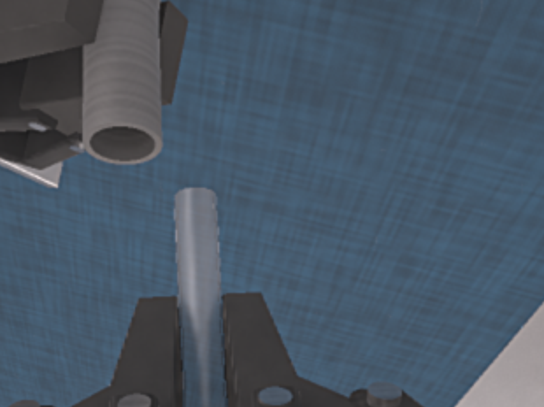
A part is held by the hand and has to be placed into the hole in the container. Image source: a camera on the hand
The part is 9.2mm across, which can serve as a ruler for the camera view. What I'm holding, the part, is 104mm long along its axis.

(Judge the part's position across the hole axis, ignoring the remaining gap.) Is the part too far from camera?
Yes
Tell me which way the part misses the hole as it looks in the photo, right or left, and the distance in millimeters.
Right, 15 millimeters
